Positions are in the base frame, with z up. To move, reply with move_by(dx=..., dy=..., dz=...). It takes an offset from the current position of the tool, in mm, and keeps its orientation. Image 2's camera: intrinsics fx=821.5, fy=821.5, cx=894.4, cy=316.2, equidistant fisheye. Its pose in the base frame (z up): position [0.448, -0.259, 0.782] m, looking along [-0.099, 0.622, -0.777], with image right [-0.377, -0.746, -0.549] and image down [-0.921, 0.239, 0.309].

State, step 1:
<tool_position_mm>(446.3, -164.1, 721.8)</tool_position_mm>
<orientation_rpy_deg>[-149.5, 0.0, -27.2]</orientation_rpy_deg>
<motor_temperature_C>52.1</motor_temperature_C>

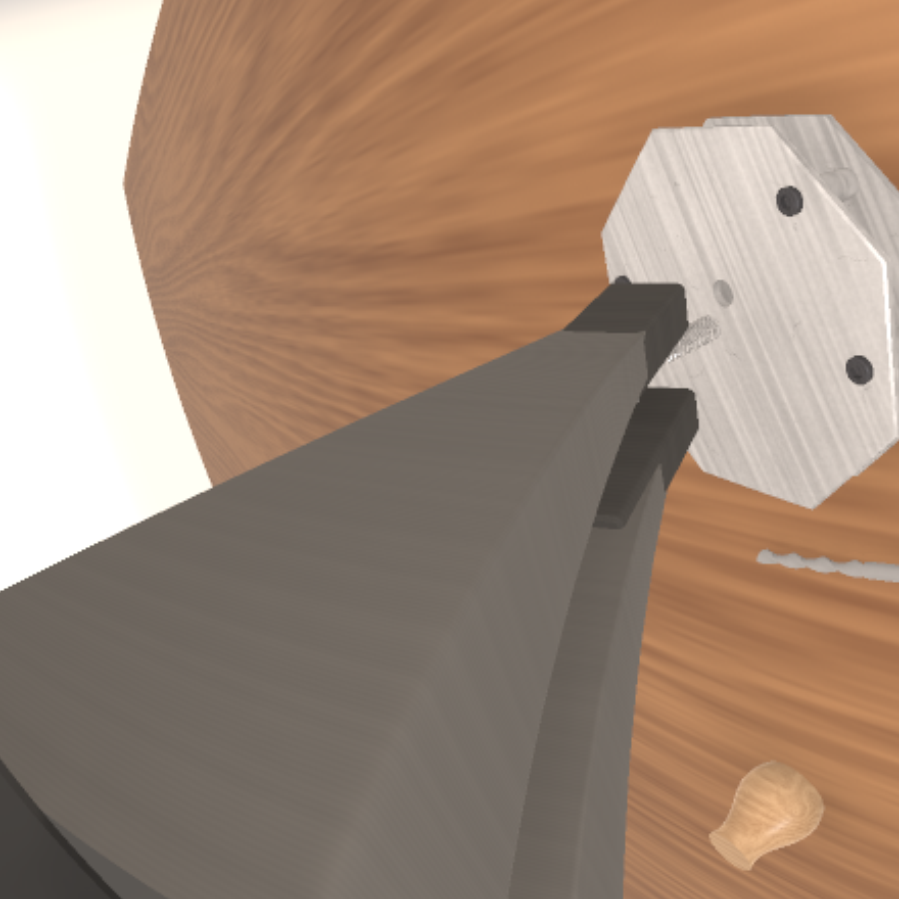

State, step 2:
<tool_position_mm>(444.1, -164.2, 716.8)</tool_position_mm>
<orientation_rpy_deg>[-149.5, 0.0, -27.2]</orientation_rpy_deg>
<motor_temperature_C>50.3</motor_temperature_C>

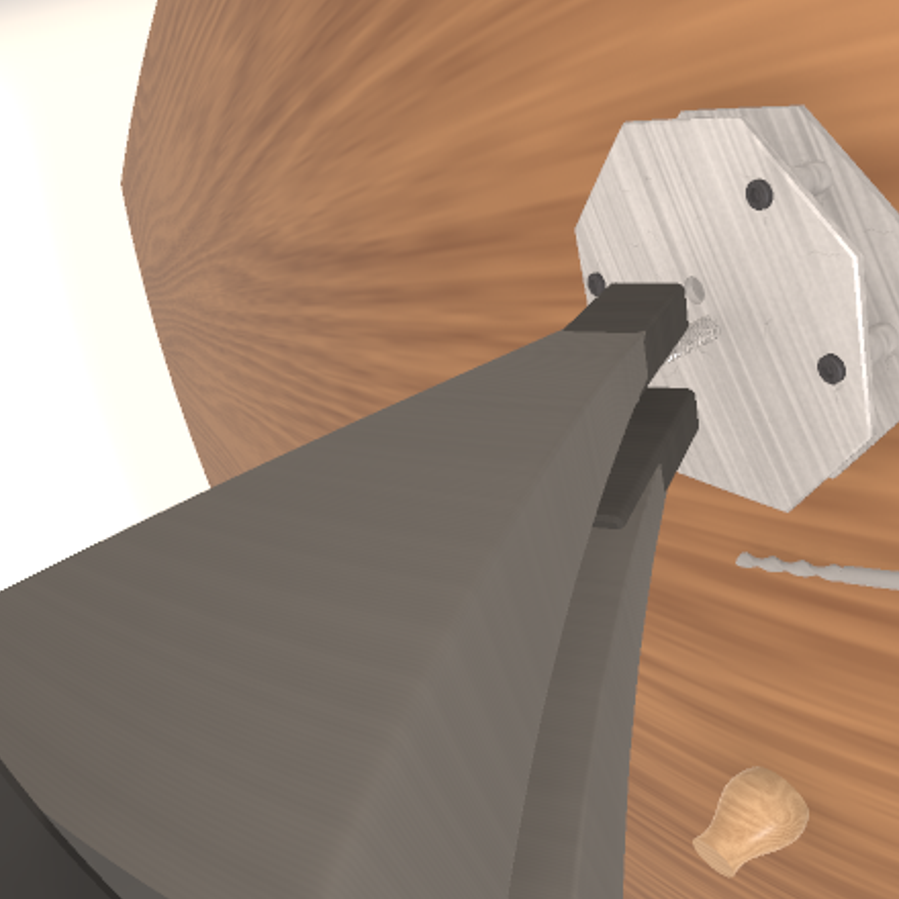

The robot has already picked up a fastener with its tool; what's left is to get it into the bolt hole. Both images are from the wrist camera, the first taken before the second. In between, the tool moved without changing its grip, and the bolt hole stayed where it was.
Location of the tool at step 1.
(446.3, -164.1, 721.8)
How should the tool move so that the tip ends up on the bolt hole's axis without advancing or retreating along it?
move_by(dx=6.1, dy=3.4, dz=0.0)
